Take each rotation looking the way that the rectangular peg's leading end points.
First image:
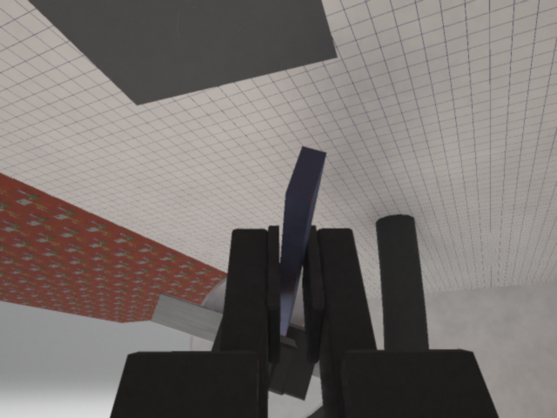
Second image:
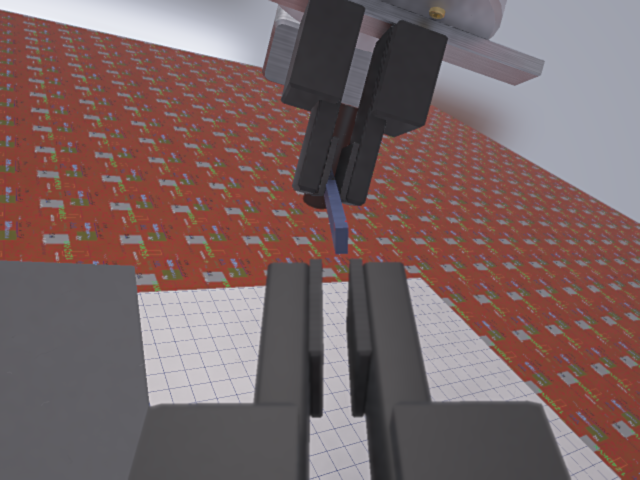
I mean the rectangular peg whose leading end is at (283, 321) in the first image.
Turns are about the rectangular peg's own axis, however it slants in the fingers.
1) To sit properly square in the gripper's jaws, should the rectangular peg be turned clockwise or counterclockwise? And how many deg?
counterclockwise, 18°
